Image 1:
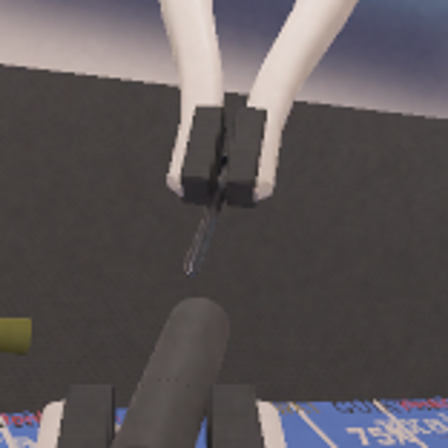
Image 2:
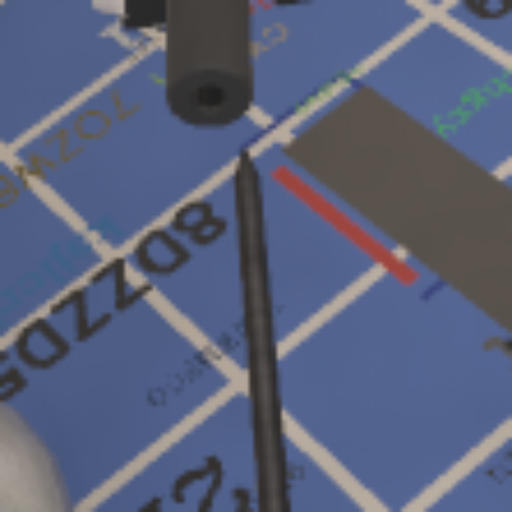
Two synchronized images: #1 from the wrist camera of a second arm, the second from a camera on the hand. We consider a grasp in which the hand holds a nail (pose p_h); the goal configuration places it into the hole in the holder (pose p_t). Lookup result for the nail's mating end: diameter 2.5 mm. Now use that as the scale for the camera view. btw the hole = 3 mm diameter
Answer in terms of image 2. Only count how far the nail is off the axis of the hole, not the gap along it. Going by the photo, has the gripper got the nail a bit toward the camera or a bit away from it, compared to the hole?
A bit toward the camera, 3.1 mm.

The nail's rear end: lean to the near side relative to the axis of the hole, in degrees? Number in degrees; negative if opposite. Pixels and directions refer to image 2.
-2

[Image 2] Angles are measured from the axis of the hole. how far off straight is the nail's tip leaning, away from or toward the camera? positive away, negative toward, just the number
-2°

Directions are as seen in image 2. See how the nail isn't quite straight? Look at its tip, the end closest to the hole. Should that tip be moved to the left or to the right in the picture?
Right
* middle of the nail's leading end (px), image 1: (188, 276)
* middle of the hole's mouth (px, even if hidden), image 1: (199, 325)
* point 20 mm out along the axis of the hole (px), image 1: (219, 272)
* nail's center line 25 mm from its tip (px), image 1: (206, 227)
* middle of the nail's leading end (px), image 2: (244, 148)
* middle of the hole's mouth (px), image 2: (209, 99)
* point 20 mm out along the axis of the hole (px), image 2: (211, 252)
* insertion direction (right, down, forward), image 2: [-0.02, -0.75, 0.66]
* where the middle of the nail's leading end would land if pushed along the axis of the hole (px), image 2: (242, 75)
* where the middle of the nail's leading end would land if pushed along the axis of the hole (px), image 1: (176, 303)

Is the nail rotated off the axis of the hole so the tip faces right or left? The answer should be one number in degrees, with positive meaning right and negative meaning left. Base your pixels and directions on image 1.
1

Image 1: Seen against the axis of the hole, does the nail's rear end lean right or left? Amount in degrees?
1° left

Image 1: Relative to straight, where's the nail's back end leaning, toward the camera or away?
It's leaning away from the camera.

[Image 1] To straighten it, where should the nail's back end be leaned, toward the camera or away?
It should be leaned toward the camera.

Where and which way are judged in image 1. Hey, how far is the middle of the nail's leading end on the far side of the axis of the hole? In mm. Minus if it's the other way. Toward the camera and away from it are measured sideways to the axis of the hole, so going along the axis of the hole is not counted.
-1.7

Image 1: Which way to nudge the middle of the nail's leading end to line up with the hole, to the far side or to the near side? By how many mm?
1.7 mm to the far side
